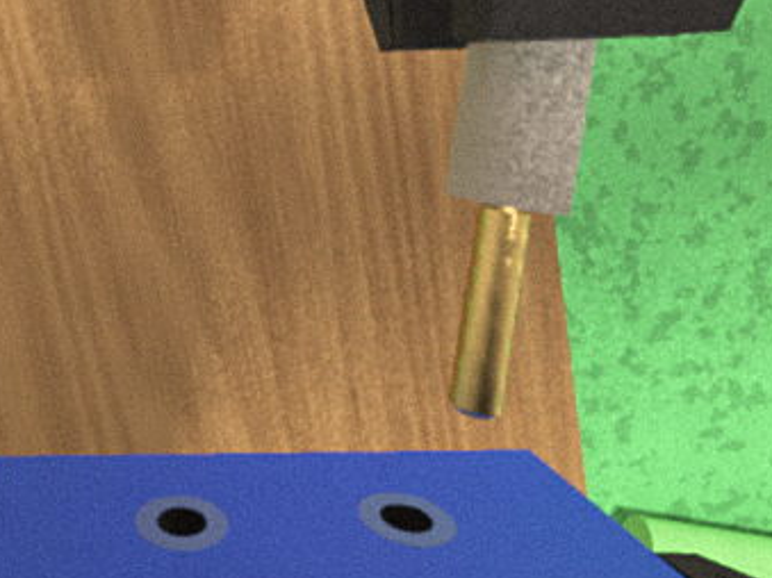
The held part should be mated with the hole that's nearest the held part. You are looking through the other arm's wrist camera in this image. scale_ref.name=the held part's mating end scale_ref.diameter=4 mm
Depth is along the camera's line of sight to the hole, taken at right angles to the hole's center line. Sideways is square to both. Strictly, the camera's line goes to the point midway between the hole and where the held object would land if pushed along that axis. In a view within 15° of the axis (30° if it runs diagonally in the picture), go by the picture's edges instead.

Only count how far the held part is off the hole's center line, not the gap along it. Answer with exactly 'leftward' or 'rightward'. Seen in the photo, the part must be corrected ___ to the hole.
leftward

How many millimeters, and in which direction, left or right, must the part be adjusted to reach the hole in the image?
5 mm, left

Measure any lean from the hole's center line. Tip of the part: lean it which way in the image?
Right

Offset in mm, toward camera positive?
-2 mm

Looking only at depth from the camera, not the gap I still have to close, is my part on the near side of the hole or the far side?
It's on the far side.

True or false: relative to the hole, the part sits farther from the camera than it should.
True
